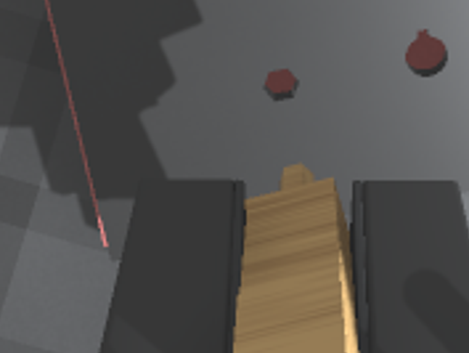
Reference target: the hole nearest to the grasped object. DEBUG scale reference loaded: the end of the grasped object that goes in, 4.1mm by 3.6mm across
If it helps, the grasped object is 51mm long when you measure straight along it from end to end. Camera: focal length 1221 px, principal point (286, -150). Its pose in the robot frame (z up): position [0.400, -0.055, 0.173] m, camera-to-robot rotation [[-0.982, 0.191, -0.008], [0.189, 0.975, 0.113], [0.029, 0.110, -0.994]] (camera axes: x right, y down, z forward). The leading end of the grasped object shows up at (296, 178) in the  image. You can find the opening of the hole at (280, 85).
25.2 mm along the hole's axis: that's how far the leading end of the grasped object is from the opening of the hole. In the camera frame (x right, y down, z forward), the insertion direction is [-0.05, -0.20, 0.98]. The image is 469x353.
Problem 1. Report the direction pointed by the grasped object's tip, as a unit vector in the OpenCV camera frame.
[0.00, -0.20, 0.98]
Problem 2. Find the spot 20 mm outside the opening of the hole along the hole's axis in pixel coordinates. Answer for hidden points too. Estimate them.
(288, 151)
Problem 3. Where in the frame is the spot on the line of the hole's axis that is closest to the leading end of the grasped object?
(290, 172)
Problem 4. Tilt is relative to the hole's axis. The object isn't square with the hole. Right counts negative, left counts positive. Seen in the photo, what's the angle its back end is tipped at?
3°
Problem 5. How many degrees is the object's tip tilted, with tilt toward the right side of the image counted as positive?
3°
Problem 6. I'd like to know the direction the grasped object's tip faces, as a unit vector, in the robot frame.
[-0.05, -0.08, -1.00]
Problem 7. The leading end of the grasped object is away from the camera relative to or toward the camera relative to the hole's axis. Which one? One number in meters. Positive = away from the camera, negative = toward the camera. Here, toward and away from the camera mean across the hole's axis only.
0.0009
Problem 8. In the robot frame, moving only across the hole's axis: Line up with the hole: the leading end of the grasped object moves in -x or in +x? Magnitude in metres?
+x, 0.0006 m
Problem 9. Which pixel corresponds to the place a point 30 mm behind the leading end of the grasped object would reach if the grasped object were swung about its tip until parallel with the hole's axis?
(315, 335)
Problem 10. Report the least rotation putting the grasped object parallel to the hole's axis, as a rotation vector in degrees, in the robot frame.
[-1, -3, 0]
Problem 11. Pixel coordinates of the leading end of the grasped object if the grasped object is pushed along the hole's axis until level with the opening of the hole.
(286, 90)
